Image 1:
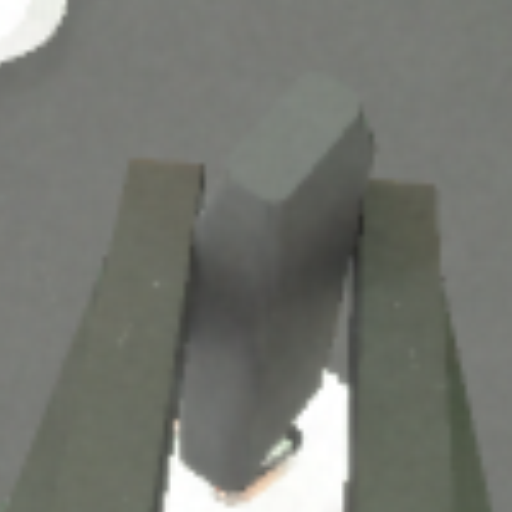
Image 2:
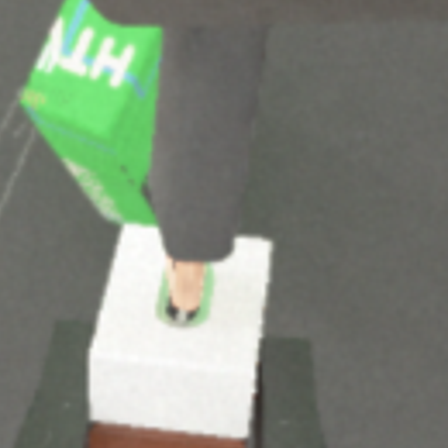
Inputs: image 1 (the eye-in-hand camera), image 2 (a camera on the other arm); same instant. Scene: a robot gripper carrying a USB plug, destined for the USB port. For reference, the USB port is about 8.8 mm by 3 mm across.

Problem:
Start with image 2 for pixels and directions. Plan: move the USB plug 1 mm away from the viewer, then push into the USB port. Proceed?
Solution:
Not yet. Tilt the USB plug's tail end 3 deg to the left, pivoting on its tip. Roll it 15 deg clockwise, as seen from its tail end. Then make that move, and guide it straight in.
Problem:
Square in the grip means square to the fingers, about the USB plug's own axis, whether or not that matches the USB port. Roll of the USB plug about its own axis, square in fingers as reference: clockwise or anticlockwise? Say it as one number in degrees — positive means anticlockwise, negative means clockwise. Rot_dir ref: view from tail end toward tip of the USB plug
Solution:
-31
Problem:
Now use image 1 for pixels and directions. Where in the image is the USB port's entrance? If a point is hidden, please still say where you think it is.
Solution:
(259, 458)
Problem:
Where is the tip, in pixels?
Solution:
(245, 454)
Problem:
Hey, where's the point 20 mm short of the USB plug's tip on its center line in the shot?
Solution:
(262, 341)
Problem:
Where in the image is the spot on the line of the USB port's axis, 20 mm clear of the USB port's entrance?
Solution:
(269, 340)
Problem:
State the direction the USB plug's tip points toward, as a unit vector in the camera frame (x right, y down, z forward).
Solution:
[-0.08, 0.44, 0.90]
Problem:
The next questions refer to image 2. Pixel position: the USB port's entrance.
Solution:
(185, 292)
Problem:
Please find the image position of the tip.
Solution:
(181, 283)
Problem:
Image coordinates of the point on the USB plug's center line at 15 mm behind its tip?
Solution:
(199, 139)
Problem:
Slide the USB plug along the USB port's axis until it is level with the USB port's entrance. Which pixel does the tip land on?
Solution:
(180, 301)
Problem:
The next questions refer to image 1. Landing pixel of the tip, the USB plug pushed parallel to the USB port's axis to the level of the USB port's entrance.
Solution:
(244, 465)
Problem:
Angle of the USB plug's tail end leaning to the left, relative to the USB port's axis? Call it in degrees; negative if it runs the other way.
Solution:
-2
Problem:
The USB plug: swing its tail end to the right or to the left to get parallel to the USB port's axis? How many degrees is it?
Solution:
2 deg left
